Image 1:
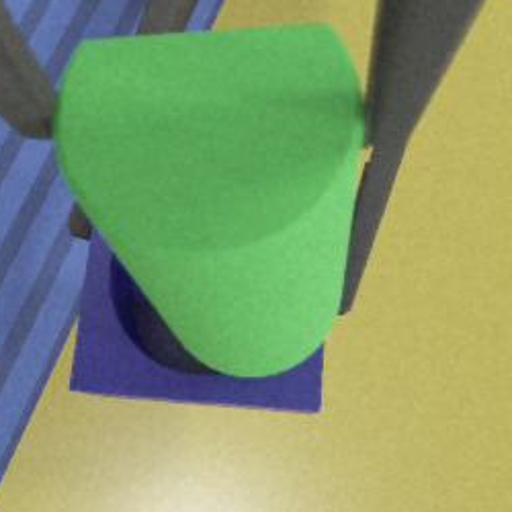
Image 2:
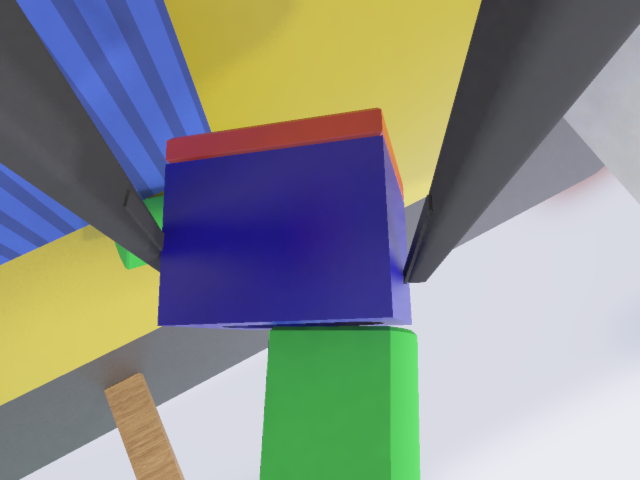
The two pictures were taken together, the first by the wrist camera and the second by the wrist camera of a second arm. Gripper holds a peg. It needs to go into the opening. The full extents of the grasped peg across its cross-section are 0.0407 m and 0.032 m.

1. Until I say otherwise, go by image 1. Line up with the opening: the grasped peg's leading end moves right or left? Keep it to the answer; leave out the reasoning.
Left
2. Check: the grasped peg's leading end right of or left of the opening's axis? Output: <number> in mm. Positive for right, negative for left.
+10.5
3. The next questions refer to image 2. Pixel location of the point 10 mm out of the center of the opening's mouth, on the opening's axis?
[304, 362]
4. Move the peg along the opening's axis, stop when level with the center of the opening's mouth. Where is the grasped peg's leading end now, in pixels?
[342, 324]
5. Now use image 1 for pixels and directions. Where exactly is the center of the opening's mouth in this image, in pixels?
[206, 273]
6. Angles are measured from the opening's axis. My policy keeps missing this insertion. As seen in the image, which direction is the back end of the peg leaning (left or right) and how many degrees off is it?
Left, 2 degrees
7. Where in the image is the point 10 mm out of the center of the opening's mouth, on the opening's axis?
[203, 266]
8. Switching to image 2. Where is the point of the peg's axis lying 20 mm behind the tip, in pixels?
[341, 406]
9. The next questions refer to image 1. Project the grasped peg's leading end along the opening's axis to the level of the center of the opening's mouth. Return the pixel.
[252, 286]
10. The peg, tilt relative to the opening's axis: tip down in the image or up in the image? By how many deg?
5° down
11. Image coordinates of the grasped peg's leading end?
[252, 285]
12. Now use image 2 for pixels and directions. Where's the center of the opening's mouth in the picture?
[303, 325]
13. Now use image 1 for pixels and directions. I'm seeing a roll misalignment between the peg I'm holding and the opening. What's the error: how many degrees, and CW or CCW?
8° CCW
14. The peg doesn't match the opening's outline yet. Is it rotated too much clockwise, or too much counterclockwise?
It's rotated too much counterclockwise.
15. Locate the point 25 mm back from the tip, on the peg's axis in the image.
[245, 258]
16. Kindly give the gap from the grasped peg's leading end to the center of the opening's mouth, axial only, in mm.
1.6
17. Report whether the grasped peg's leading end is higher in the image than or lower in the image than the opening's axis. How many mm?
2.9 mm lower
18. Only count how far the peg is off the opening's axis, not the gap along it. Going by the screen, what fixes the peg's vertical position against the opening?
Bring it higher
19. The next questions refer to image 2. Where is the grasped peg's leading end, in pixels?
[342, 330]
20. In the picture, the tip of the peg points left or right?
right
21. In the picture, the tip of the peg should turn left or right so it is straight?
left
